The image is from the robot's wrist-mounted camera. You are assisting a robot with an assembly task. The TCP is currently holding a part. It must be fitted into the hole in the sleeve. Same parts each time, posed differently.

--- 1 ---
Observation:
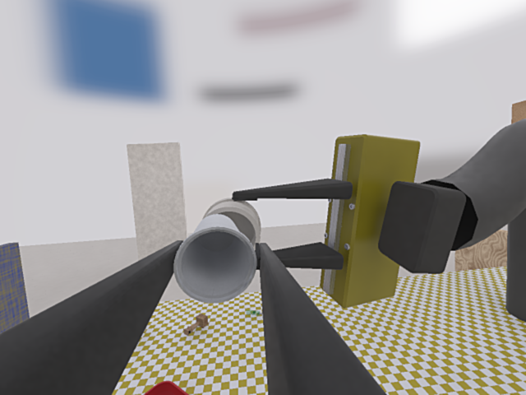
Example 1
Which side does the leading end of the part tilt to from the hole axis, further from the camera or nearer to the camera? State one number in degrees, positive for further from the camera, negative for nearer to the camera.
+3

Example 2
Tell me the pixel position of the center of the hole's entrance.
[229, 237]

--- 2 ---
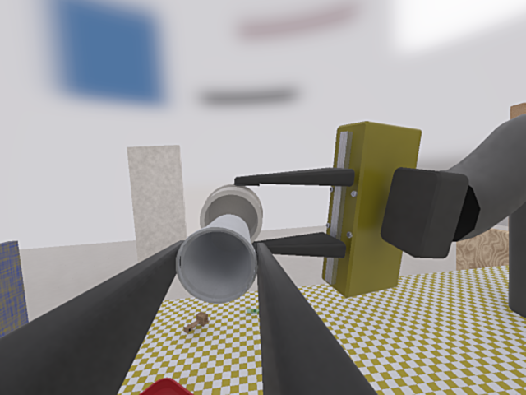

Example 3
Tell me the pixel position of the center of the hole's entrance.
[231, 221]

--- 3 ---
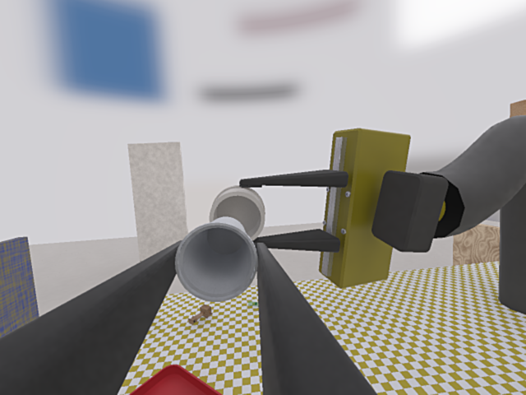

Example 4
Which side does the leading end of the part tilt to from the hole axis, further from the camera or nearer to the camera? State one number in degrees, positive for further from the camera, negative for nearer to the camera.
+5

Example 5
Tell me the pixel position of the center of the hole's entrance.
[237, 218]

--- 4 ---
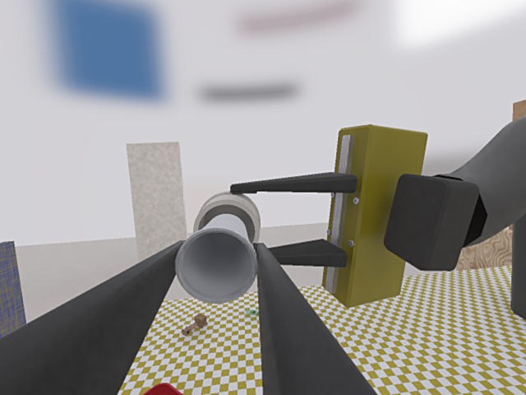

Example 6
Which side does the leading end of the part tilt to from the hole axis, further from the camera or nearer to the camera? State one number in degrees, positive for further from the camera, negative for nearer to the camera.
0

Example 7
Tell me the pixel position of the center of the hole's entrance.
[226, 232]
